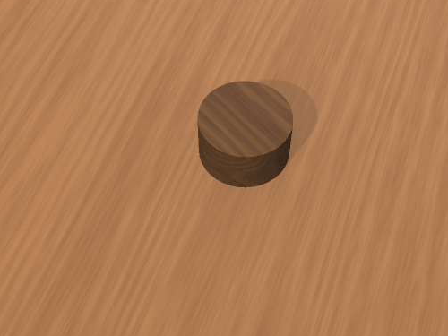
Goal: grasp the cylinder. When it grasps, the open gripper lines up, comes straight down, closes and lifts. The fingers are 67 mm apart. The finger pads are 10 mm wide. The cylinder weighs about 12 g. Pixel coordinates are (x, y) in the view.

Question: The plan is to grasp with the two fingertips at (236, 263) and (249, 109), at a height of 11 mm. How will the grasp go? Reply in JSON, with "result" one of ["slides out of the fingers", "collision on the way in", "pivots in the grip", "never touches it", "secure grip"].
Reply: {"result": "collision on the way in"}
